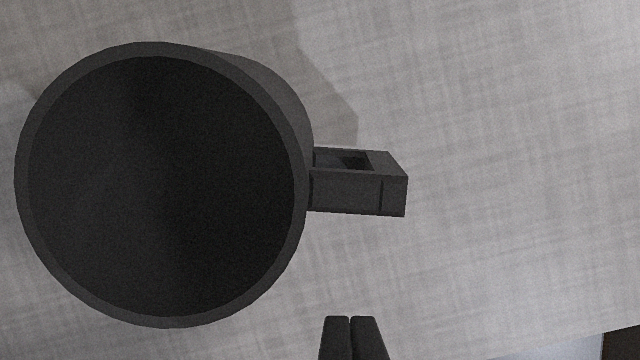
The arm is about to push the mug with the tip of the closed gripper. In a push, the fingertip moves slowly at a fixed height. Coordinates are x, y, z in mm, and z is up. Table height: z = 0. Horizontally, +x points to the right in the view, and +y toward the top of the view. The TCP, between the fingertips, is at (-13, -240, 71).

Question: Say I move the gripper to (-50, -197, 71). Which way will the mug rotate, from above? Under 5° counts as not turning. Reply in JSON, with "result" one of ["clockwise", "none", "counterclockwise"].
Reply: {"result": "none"}

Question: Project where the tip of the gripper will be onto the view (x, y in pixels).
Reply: (218, 207)
